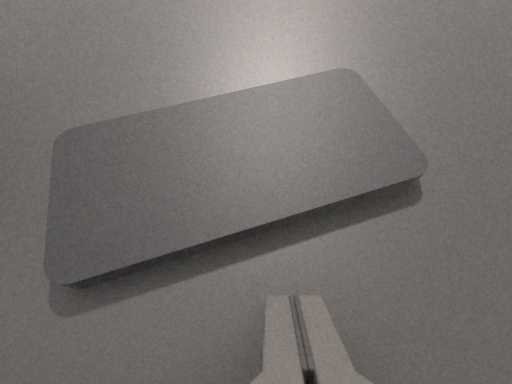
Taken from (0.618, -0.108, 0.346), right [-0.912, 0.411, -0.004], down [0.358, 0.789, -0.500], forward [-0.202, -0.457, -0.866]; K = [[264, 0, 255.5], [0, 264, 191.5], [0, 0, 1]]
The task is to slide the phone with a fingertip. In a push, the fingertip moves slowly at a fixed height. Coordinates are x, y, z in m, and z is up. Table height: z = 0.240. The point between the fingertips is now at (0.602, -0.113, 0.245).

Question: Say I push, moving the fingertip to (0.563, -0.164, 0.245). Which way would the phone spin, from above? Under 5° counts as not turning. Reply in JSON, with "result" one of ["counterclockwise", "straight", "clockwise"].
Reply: {"result": "counterclockwise"}

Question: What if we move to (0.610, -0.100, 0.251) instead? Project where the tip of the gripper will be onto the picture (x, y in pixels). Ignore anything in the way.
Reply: (292, 363)

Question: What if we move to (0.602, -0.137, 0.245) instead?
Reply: (263, 248)
